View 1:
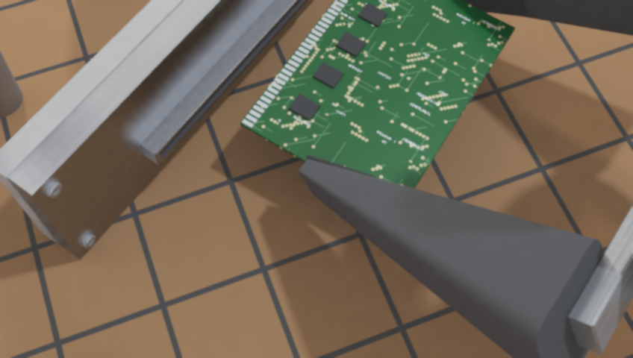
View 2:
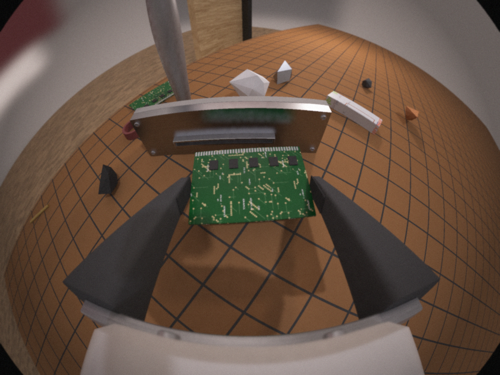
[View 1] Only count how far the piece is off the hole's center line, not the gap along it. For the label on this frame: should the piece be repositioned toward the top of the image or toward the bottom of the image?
Bottom

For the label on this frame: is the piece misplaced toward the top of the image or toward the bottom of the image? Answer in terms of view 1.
Top

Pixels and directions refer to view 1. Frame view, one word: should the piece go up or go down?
down

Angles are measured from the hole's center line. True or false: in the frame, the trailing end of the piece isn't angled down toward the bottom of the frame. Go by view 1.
True

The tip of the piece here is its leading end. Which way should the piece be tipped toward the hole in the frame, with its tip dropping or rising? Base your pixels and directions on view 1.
rising

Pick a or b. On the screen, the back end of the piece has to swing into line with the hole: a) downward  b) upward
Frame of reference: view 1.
a

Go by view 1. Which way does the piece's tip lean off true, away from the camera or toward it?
Toward

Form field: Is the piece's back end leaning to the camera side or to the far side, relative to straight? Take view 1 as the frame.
The back end leans 3.7° to the far side.

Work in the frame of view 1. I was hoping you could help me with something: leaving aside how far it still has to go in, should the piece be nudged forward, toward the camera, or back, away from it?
forward
